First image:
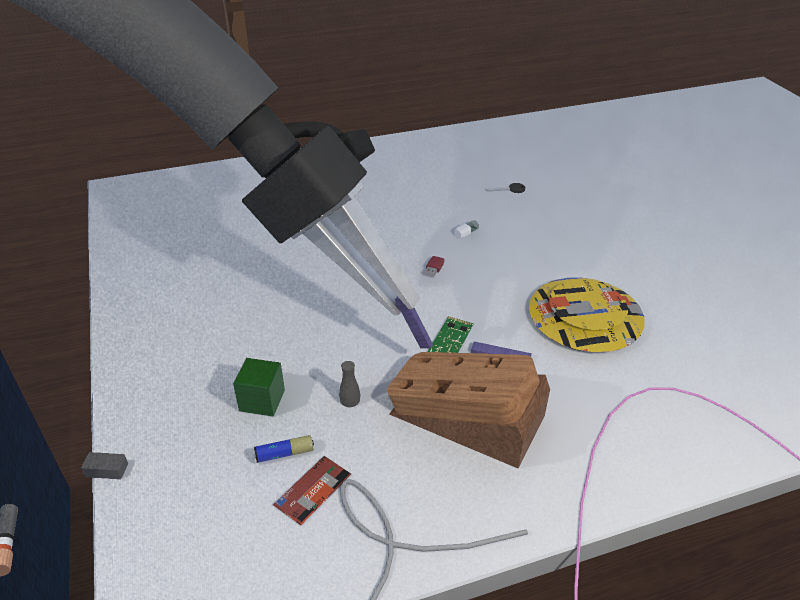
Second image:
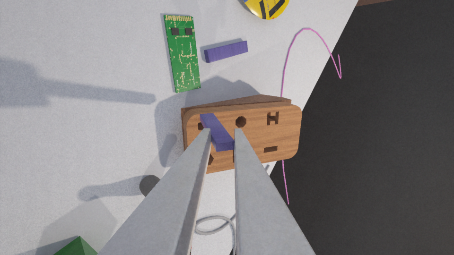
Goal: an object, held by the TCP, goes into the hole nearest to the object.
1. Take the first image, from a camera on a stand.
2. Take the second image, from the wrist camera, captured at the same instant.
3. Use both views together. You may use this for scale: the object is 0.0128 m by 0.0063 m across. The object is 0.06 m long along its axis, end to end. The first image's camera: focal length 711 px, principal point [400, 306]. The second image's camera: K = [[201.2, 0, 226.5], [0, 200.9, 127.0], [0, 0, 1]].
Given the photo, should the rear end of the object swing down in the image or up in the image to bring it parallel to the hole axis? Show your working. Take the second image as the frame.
Tip at [206, 116]
50 mm back along its center line: [221, 140]
If it were straight, that would be at [224, 134]
The difference has a component of 5.0 px down in the image
At about 1.36 px/mm, that's 5.0 / 1.36 = 3.7 mm
Its rear end leans asin(3.7 / 50) = 4° that way, so its tip points up in the image
Final answer: Up
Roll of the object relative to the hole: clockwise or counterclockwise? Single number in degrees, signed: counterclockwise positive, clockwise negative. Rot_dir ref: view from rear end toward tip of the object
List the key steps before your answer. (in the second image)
Across its tip, its midline runs from [199, 117] to [213, 116]
Matched to the hole, that would run from [199, 117] to [213, 116]
So it's rolled about 0°
Final answer: 0
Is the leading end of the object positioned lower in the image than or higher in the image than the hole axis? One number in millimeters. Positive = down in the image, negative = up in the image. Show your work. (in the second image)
Tip at [206, 116], hole at [205, 125]
Gap along the axis ≈ 7.8 mm
Pushed straight in, it lands at [204, 114]
Its miss has a component of 11.3 px up in the image
Scale that way ≈ 1.01 px/mm
Offset = 11.3 / 1.01 = 11.2 mm
Final answer: -11.2
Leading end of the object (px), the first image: [426, 346]
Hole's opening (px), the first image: [424, 359]
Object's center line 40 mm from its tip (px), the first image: [409, 314]
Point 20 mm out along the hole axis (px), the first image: [417, 343]
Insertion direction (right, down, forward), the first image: [0.34, 0.82, 0.46]
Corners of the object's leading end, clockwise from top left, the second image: [199, 113], [213, 112], [213, 119], [199, 120]
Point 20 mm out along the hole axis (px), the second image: [210, 132]
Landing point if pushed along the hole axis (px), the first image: [429, 352]
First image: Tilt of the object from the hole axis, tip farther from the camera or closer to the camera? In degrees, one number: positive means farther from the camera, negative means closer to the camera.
+2
